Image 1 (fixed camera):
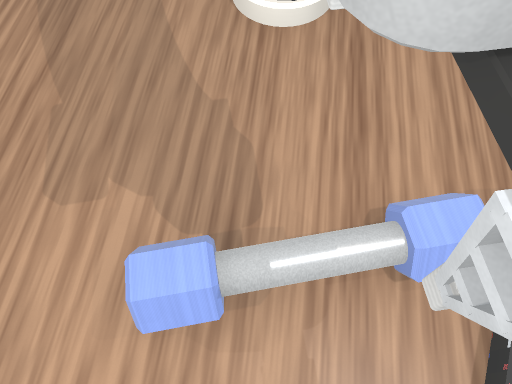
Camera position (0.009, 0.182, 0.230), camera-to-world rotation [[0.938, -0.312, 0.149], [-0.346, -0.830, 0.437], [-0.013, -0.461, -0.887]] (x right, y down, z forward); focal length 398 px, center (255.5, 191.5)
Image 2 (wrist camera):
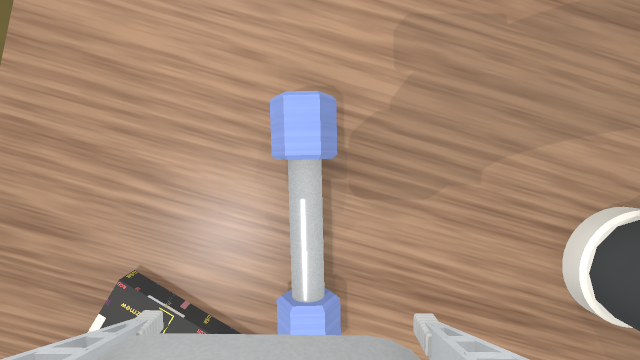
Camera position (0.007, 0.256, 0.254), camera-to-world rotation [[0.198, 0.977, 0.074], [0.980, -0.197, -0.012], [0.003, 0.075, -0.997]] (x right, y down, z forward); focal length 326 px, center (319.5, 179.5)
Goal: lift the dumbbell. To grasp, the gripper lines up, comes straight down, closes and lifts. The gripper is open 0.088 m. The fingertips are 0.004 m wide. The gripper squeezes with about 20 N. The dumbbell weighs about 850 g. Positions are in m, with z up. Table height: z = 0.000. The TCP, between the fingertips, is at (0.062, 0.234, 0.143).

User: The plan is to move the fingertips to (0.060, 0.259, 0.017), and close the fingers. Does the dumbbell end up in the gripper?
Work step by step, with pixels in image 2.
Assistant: Open fingertips: (277, 224) and (396, 226)
Their height above the table: 0.017 m
Way in: clear.
The fingers overlap it by 0.015 m from their tips.
Width at the pads: 0.024 m
Once gripped, the pads press on it head-on.
Weight: about 850 g
Center of mass: (306, 228), 0.002 m horizontally from the middle of where it's gripped
The pads can hold that.
Answer: Yes.

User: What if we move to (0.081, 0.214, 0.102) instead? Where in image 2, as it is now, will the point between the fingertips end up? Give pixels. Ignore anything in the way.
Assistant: (263, 322)

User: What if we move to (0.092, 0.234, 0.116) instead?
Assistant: (307, 354)
